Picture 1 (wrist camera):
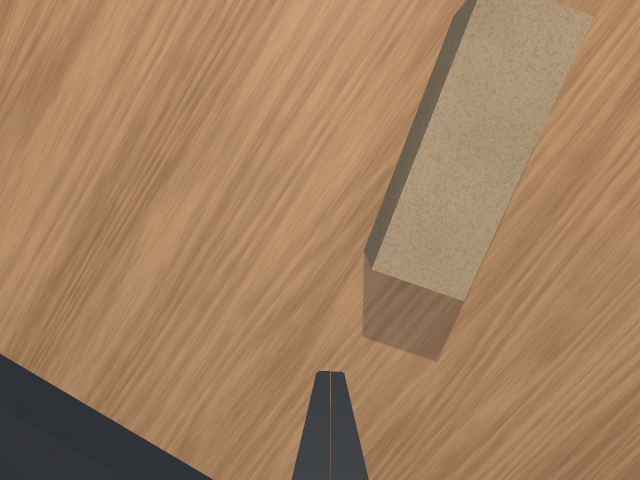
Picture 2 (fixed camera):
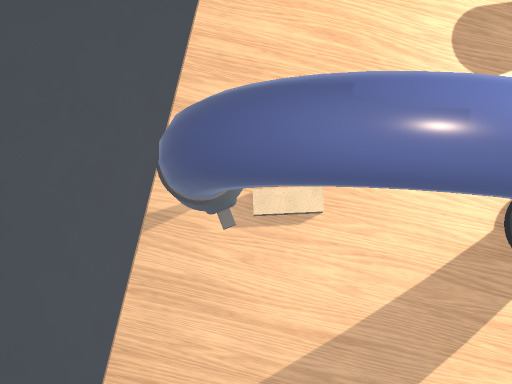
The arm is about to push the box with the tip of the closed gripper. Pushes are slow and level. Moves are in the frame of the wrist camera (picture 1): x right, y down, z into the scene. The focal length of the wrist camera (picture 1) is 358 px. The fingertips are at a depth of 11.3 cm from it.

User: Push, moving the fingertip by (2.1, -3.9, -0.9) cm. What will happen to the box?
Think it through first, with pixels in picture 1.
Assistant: The push goes from (330, 376) to (404, 252).
In picture 1, it goes mostly up.
The center of mass is at (458, 154). Projected to the push's height, it's at (465, 153).
The push's line passes through the center of mass.
Pushing up, through the center of mass, slides it with almost no turn.
Answer: It slides along with almost no turn.
